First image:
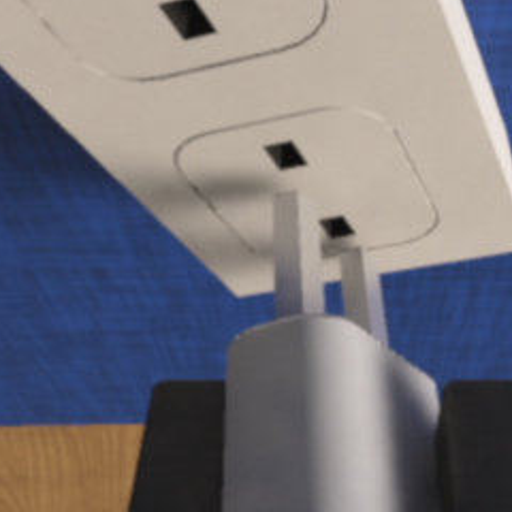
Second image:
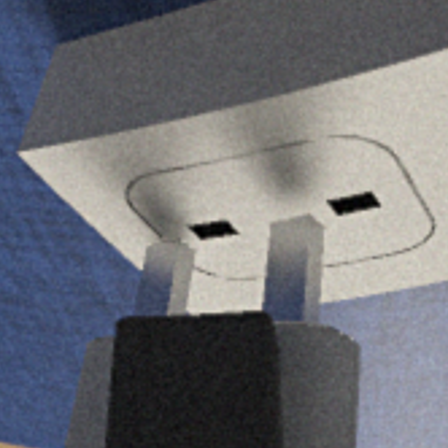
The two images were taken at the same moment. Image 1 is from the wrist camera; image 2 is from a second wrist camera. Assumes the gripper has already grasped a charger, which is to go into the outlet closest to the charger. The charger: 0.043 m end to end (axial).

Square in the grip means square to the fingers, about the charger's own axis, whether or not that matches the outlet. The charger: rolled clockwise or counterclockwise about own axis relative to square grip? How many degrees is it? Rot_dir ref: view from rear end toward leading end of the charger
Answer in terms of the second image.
Counterclockwise, 25°

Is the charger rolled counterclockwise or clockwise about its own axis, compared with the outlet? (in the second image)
Counterclockwise

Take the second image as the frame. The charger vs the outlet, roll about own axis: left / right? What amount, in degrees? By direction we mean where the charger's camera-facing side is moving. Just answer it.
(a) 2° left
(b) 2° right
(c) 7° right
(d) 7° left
d

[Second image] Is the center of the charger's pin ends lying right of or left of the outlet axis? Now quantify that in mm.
Left, 7 mm

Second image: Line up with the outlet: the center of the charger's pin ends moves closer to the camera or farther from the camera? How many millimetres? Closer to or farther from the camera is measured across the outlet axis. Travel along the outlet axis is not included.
Closer, 3 mm

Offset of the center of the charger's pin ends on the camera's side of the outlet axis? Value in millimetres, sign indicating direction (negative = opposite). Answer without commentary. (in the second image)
-3

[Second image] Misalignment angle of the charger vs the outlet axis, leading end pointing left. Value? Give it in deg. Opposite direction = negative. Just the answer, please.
0

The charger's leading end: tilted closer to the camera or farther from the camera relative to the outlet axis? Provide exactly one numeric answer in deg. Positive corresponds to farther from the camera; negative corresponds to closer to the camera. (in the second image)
-5

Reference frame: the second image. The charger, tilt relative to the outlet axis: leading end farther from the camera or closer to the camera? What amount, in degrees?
Closer, 5°
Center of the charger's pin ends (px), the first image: [328, 227]
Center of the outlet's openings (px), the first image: [312, 193]
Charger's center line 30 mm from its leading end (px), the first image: [349, 482]
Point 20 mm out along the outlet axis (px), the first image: [310, 348]
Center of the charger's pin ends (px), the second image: [231, 234]
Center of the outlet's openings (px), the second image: [281, 218]
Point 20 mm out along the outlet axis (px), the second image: [270, 343]
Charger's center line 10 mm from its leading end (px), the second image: [223, 296]
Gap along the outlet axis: 2 mm
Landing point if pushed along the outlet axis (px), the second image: [232, 226]
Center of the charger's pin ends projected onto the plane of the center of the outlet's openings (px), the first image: [328, 217]
